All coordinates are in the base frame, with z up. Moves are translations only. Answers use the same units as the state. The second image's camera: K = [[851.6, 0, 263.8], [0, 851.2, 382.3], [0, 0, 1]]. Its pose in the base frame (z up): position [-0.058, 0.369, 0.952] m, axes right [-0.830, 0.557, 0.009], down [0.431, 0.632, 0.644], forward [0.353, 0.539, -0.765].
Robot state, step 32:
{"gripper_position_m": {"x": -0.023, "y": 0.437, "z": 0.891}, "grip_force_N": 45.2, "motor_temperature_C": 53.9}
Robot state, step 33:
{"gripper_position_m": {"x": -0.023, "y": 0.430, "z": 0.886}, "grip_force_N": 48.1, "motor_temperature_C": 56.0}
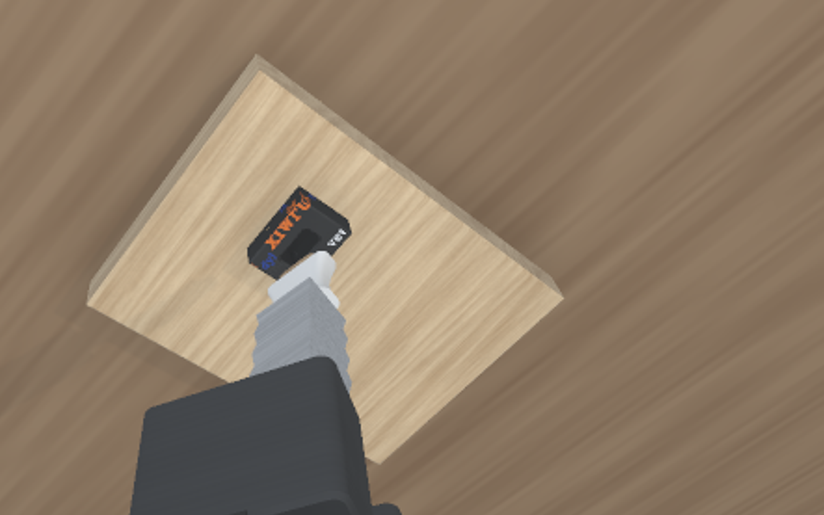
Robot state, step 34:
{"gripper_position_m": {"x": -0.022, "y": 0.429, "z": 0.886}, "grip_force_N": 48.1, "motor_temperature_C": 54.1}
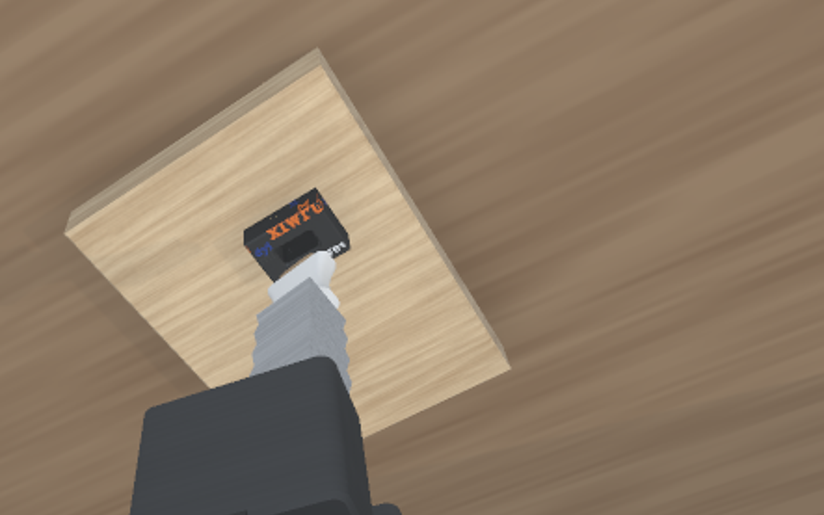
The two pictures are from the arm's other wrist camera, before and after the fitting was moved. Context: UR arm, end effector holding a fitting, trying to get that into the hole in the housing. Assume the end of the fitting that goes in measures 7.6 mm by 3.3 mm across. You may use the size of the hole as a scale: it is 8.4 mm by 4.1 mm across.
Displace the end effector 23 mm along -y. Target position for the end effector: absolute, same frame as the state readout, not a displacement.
{"x": -0.022, "y": 0.406, "z": 0.886}
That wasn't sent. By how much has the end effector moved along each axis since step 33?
{"x": 0.001, "y": -0.001, "z": 0.000}
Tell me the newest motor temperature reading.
54.1 C
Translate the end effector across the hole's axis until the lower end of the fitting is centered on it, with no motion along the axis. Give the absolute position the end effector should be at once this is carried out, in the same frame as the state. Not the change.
{"x": -0.020, "y": 0.432, "z": 0.886}
